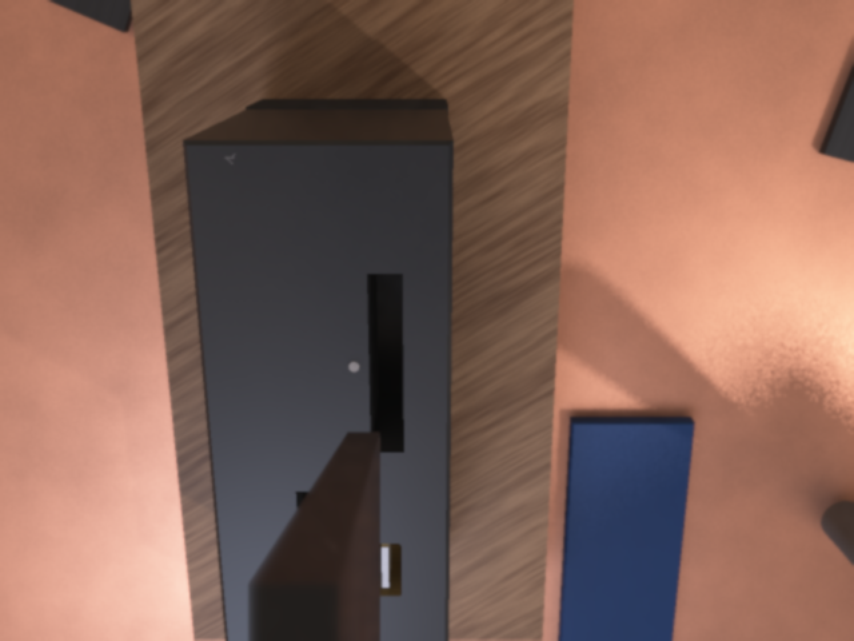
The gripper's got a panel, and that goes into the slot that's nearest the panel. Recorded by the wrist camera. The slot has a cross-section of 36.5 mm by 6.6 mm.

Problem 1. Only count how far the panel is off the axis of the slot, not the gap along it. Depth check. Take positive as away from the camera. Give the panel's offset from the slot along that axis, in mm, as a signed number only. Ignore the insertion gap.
+5.0
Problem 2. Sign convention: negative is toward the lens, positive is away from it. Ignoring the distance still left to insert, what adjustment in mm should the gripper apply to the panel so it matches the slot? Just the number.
-5.0
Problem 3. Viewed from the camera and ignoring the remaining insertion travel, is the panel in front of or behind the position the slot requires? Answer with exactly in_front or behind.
behind
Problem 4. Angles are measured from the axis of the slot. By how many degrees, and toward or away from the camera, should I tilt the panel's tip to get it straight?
20.2 degrees, toward the camera.
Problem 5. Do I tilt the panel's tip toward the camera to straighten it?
Yes.
